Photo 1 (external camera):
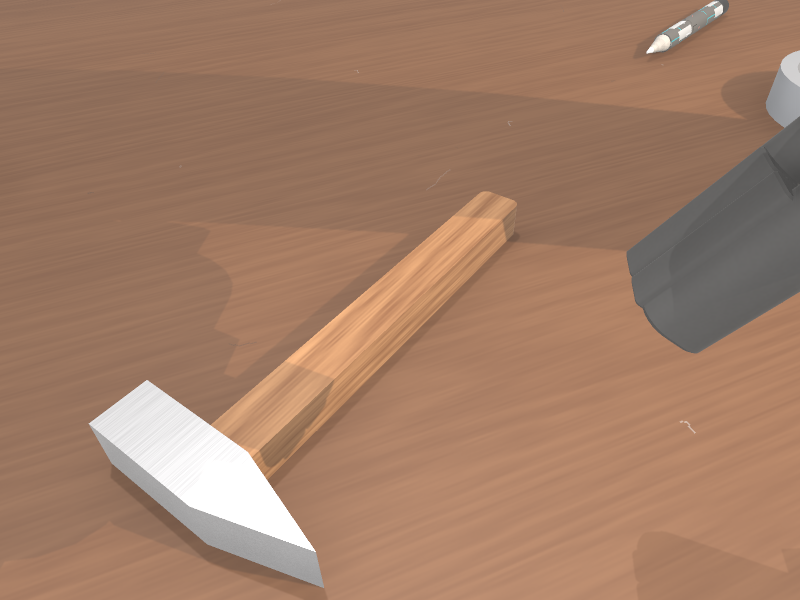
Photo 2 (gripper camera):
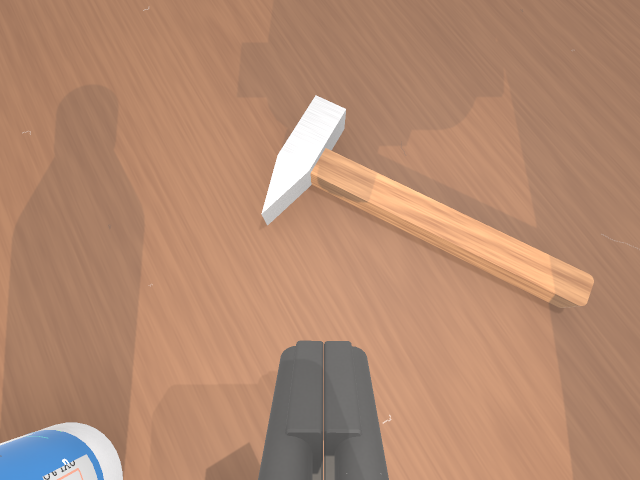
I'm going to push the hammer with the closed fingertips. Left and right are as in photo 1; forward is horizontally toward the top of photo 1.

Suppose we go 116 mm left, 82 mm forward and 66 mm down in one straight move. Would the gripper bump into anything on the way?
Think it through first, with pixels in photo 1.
Path of the gripper's tip: (661, 298) to (246, 288)
Height above the table: 85 mm to 19 mm
Nothing is in the way.
Answer: No
